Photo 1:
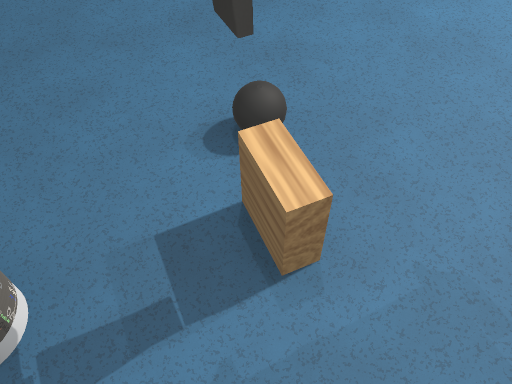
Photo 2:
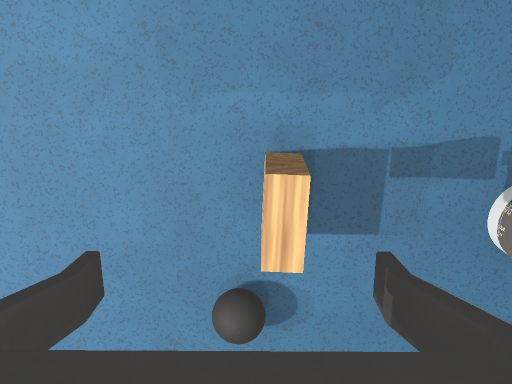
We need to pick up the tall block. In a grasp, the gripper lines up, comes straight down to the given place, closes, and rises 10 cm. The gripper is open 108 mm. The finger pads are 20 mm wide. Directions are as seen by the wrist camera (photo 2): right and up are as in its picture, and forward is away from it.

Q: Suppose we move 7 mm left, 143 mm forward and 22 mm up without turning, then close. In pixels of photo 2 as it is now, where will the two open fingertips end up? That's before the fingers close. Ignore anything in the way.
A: (161, 206) and (310, 206)

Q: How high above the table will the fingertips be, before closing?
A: 30 mm

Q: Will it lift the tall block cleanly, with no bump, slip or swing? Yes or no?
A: Yes
